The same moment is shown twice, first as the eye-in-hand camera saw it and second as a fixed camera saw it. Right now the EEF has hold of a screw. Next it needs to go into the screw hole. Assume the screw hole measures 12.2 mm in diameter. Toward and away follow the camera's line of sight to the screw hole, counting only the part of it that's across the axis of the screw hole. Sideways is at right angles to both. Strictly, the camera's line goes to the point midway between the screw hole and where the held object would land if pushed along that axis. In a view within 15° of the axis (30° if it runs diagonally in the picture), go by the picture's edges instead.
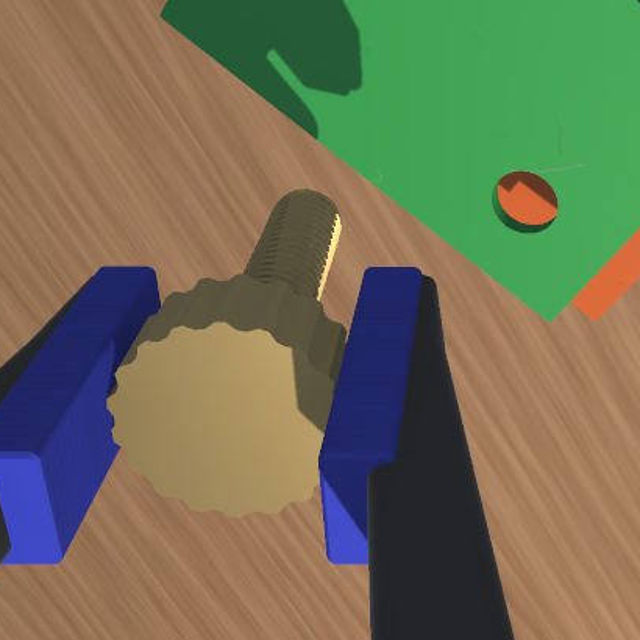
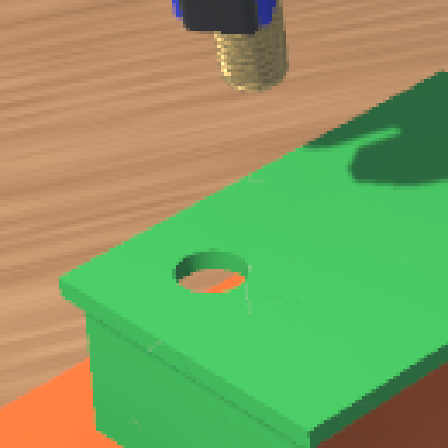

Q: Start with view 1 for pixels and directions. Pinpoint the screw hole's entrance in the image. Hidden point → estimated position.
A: [524, 202]
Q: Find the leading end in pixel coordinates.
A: [307, 219]
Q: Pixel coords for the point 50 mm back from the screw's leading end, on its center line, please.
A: [238, 397]
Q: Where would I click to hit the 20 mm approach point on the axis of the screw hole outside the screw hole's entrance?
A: [492, 253]
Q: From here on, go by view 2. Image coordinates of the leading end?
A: [254, 68]
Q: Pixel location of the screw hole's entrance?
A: [211, 271]
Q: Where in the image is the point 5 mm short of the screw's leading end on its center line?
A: [251, 47]
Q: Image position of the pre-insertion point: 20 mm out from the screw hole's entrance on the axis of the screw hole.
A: [205, 169]
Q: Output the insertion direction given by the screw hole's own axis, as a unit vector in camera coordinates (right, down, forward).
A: [-0.03, 0.81, 0.58]
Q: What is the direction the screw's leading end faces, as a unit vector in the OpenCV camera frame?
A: [0.01, 0.62, 0.79]
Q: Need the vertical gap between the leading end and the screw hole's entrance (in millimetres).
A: 19.5 mm
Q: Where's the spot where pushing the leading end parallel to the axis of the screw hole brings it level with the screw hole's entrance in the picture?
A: [258, 165]
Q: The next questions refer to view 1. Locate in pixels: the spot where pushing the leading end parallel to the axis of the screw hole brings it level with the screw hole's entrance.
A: [354, 174]
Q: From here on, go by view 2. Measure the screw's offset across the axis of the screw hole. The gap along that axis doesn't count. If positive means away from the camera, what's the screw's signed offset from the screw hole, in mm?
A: +31.5 mm
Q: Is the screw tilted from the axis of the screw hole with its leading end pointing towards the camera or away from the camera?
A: Away
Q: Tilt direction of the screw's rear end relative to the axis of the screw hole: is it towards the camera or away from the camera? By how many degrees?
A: Towards, 16°
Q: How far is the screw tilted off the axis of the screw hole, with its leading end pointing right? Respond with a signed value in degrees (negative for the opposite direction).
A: +4
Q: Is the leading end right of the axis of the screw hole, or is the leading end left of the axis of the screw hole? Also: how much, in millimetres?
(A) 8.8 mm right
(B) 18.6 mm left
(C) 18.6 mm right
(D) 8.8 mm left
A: A
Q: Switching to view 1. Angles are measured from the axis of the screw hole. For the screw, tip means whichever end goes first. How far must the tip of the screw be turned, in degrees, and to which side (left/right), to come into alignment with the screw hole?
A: 13 degrees, right
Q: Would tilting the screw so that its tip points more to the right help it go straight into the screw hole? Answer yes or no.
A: yes
